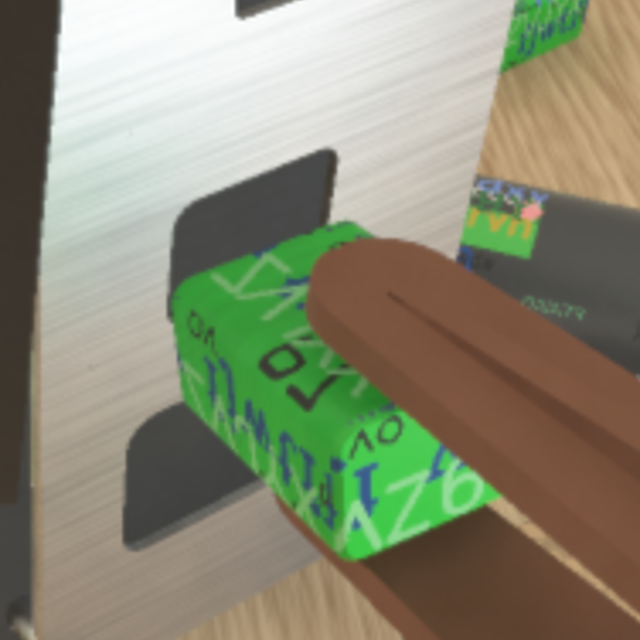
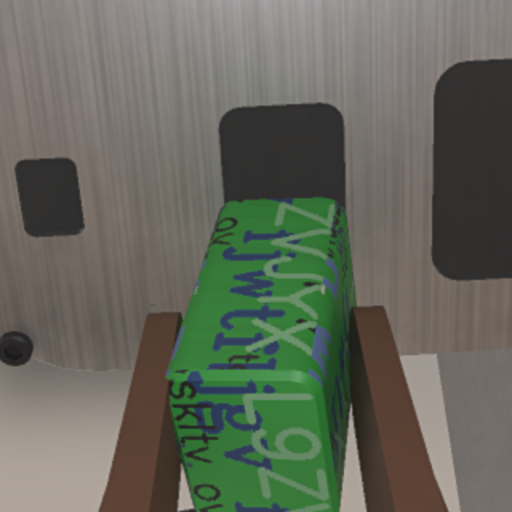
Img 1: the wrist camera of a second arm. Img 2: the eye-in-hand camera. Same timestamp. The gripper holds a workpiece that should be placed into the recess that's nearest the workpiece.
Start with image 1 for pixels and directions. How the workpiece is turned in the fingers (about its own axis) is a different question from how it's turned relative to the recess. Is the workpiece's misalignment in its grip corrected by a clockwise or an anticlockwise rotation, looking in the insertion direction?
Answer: Clockwise
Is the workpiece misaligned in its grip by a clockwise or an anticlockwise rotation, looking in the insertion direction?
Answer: Anticlockwise
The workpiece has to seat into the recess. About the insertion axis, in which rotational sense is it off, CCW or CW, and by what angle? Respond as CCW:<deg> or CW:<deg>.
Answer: CCW:4
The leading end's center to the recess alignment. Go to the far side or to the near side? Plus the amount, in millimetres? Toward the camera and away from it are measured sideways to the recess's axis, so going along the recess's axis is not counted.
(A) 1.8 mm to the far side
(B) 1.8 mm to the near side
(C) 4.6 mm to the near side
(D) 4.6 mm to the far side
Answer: D
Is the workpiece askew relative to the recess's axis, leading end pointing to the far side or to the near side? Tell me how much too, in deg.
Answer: 14° to the far side
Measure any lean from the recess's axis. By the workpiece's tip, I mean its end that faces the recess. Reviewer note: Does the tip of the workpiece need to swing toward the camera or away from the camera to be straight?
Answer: The tip needs to swing 14° toward the camera.
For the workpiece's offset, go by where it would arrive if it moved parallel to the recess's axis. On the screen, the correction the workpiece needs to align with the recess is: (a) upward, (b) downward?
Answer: (a) upward
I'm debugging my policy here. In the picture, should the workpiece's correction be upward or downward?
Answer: Upward
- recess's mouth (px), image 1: (252, 237)
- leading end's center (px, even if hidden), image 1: (268, 312)
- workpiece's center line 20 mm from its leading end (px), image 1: (374, 400)
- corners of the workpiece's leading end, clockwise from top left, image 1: (172, 286), (352, 218), (356, 335), (186, 403)
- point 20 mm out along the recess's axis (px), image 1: (374, 330)
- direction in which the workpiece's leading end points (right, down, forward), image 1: [-0.41, -0.49, 0.77]
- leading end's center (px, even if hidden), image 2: (291, 268)
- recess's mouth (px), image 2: (284, 185)
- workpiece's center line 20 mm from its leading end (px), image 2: (268, 378)
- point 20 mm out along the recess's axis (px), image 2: (289, 252)
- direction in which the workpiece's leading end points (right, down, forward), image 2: [0.14, -0.53, 0.84]
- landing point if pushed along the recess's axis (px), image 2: (288, 230)
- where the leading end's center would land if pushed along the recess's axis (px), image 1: (203, 259)
